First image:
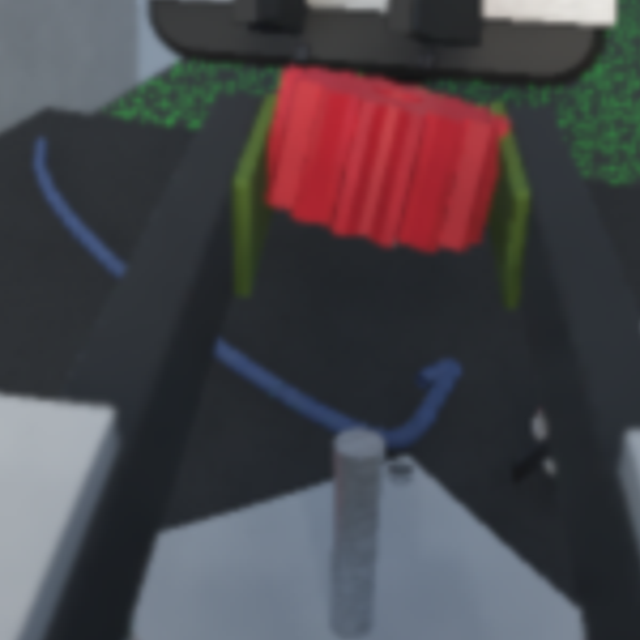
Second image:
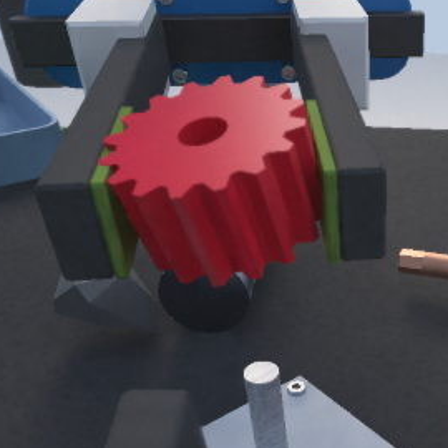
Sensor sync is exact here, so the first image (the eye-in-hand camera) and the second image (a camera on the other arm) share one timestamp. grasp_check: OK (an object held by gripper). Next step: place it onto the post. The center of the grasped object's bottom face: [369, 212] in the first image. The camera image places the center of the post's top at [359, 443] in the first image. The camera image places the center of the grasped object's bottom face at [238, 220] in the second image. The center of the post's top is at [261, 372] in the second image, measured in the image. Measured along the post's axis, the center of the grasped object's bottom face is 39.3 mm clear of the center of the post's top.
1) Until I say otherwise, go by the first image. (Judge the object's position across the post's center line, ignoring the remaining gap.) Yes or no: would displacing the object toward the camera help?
Yes

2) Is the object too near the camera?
No

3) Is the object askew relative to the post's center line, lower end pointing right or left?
Left

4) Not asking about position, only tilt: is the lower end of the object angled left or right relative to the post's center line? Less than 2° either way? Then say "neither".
Left

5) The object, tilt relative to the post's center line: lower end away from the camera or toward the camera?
Toward

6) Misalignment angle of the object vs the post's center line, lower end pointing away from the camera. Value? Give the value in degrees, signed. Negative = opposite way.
-11
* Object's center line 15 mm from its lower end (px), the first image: [392, 116]
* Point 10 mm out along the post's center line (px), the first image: [361, 392]
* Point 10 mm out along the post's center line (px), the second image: [256, 336]
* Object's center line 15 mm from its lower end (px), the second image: [209, 148]
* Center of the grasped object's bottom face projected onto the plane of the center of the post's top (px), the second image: [262, 384]
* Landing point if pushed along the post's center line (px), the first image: [360, 427]

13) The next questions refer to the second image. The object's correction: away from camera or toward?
Away from the camera.

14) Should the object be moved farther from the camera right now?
Yes

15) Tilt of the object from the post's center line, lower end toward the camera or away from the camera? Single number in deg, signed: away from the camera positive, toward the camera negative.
+11

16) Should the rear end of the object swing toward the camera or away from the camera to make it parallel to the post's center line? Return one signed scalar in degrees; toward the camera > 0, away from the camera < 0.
-11

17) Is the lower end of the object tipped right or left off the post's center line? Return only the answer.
Right

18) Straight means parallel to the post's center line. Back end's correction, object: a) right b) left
a
